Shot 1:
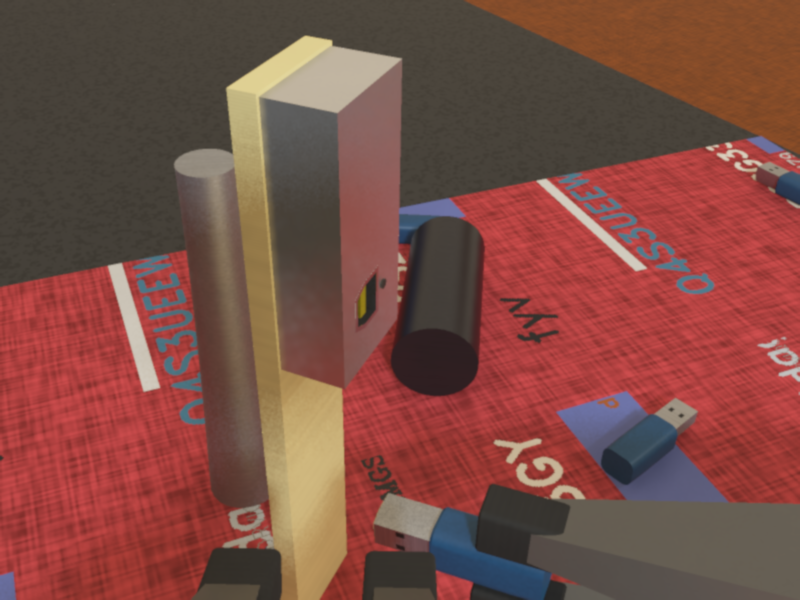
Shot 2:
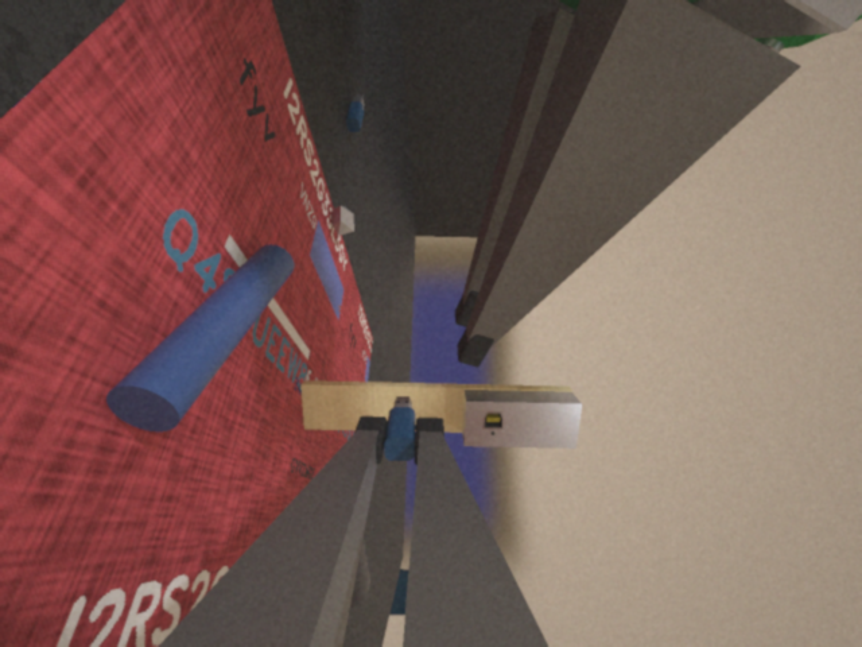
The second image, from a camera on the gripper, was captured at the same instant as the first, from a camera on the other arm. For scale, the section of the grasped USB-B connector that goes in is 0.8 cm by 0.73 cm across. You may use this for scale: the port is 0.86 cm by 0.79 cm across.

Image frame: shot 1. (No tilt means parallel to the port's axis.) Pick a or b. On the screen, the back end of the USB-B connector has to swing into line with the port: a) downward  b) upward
a

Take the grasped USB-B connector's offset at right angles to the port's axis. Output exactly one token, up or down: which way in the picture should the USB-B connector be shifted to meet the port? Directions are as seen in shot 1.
up

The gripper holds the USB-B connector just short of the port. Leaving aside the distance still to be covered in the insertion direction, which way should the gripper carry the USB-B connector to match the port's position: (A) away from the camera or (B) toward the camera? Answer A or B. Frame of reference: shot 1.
B

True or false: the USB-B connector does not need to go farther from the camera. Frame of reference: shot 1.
True
